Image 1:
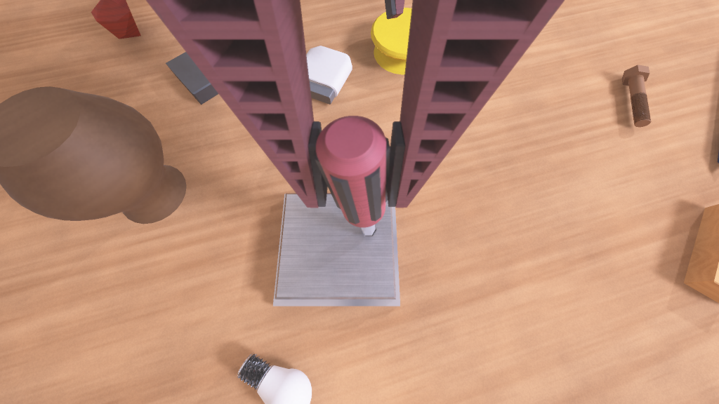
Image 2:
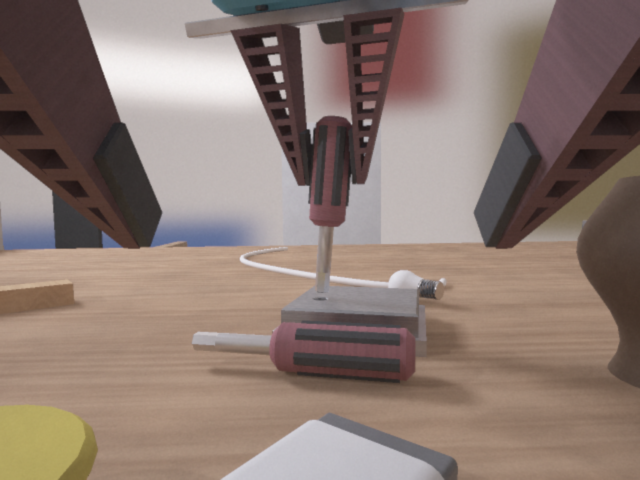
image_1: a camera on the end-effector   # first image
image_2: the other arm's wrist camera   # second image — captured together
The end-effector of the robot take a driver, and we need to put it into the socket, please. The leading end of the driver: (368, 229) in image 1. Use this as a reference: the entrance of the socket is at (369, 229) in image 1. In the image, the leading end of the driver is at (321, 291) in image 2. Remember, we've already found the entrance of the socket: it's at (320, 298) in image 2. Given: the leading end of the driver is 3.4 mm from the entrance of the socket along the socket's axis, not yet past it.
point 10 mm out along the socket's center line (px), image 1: (369, 224)
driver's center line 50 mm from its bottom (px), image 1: (360, 192)
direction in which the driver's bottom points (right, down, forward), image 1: [0.09, 0.36, 0.93]
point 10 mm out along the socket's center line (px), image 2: (320, 278)
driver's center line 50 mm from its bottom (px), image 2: (329, 189)
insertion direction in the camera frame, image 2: [0.01, 1.00, 0.07]
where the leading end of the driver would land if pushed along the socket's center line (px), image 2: (321, 298)
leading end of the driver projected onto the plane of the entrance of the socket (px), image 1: (368, 231)
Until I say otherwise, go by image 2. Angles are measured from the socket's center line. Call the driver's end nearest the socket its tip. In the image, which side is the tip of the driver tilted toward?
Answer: Left
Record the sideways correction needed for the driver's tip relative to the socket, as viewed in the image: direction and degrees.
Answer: Right, 5°
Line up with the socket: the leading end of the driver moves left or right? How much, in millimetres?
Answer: left, 0.6 mm
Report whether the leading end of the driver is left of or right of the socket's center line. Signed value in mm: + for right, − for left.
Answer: 0.6
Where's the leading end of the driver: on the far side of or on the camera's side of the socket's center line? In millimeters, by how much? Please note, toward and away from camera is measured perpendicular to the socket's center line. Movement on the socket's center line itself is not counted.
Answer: far side, 0.8 mm
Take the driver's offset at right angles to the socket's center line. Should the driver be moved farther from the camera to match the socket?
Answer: No
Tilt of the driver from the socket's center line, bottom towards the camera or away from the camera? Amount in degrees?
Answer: away, 1 deg
